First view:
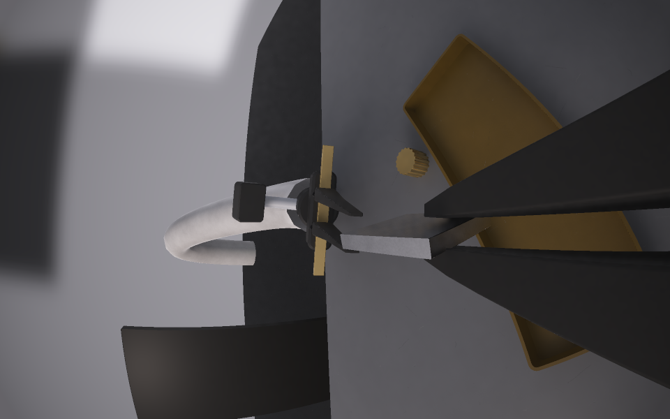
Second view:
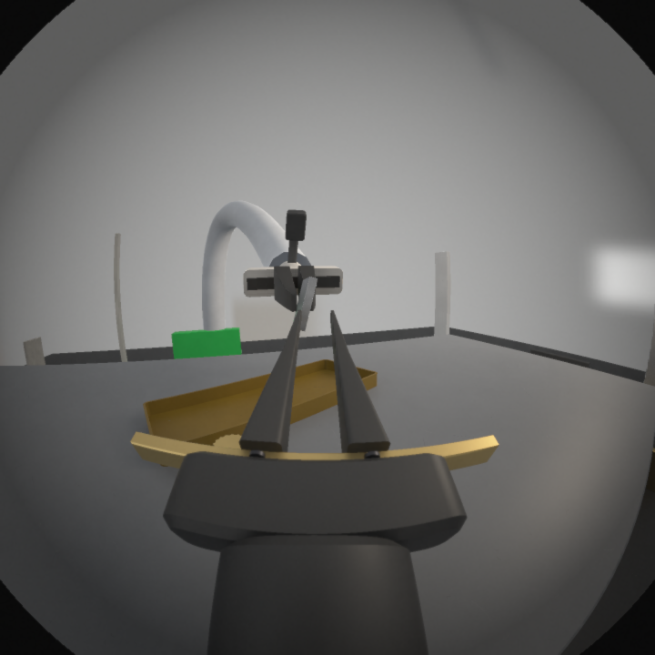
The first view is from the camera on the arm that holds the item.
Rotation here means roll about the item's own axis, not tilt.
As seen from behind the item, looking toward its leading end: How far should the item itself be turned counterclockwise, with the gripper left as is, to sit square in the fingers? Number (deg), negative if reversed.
-15

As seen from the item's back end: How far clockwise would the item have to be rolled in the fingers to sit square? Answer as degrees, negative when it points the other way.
15

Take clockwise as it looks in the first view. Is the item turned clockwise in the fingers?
No

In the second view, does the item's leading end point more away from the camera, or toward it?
Toward
